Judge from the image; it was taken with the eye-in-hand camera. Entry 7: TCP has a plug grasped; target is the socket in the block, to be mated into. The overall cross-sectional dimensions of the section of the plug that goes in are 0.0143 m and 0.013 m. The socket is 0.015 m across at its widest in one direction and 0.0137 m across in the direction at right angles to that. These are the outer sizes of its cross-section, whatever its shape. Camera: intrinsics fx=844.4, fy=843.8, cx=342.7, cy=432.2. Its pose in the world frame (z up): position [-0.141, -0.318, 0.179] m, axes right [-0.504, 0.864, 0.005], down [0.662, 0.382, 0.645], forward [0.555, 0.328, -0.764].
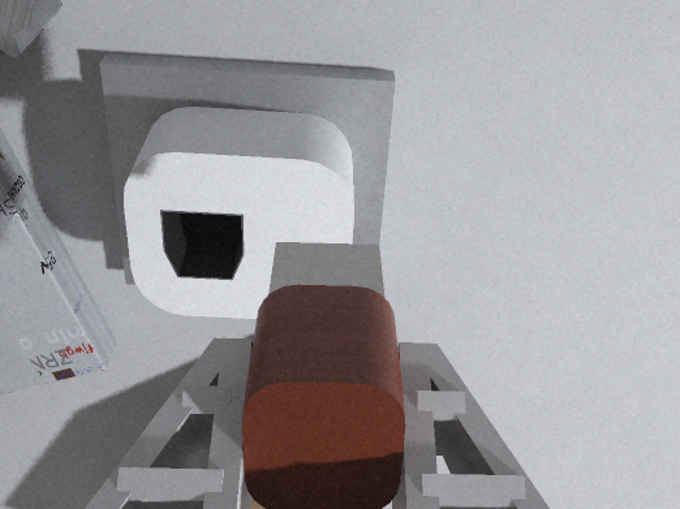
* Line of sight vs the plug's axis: 26°
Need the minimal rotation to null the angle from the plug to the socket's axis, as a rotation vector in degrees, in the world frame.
[-2, 4, 0]
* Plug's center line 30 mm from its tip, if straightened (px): [324, 416]
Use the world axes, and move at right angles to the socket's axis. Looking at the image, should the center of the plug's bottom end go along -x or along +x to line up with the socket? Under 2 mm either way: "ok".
+x
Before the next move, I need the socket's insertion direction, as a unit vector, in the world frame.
[0.00, 0.00, -1.00]
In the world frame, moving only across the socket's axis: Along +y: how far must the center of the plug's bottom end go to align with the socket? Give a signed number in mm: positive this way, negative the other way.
-13.1
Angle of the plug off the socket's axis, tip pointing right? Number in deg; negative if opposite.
+1
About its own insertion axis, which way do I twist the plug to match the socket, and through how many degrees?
Clockwise, through 2 degrees.
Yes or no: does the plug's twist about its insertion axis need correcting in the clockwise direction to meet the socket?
Yes
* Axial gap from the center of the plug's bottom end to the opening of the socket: 42.9 mm
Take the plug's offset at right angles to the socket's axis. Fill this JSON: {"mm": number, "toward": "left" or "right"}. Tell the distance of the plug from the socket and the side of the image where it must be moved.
{"mm": 20.9, "toward": "left"}
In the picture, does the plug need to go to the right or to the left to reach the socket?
It needs to go to the left.
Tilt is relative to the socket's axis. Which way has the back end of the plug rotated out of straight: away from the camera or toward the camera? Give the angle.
Toward the camera, 4°
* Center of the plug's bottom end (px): [326, 285]
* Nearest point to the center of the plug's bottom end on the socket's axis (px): [170, 377]
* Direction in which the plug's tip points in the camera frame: [-0.01, -0.59, 0.81]
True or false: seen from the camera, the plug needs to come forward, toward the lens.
False
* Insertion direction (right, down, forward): [-0.01, -0.64, 0.76]
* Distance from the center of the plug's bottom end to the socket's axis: 29.5 mm
